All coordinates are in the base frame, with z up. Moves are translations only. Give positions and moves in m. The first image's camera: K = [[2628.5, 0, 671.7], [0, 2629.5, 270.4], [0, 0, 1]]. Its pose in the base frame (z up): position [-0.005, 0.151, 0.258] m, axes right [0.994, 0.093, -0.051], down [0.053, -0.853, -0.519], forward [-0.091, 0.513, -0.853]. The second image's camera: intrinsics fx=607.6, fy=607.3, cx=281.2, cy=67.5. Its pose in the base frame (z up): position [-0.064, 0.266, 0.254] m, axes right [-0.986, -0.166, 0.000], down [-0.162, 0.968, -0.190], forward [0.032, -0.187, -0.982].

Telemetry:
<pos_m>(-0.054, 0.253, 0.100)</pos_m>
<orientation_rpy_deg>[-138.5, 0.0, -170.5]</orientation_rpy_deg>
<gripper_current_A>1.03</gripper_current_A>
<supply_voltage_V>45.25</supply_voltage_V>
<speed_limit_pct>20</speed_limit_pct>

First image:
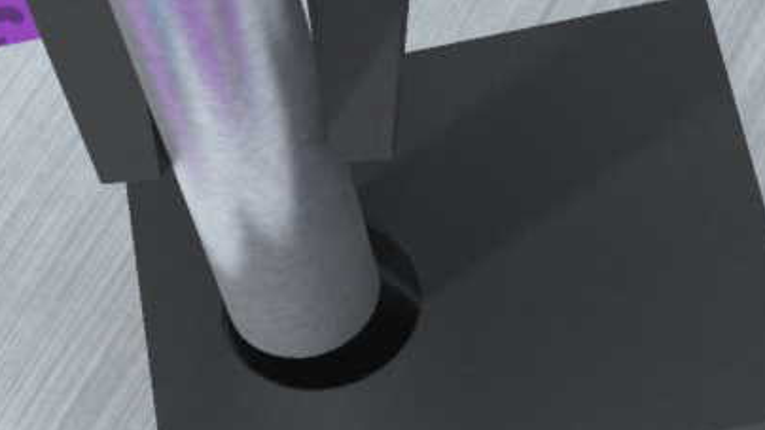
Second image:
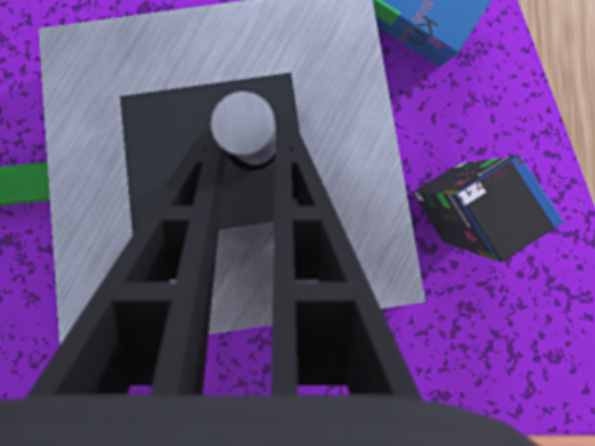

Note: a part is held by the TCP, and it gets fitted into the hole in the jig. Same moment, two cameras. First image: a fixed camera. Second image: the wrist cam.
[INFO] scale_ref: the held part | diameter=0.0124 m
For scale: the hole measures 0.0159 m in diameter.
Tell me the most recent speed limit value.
20%

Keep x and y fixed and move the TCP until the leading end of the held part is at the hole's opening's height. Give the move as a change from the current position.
(0.000, 0.000, -0.002)
